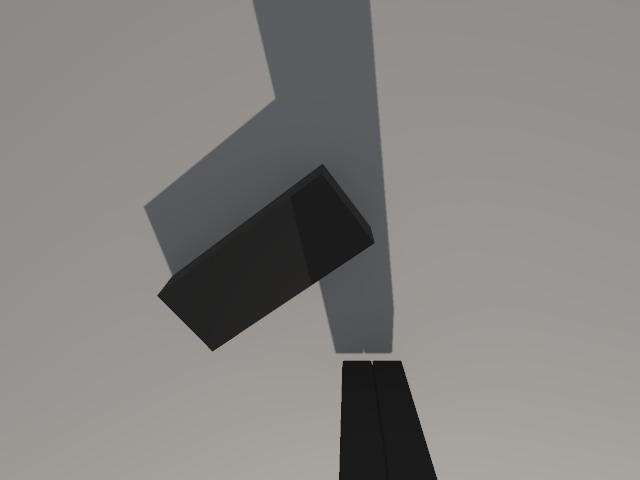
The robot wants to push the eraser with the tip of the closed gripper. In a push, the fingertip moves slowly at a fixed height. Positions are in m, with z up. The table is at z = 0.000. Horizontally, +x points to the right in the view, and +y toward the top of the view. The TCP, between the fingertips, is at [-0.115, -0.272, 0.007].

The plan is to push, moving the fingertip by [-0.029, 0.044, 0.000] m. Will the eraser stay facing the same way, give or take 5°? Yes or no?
No
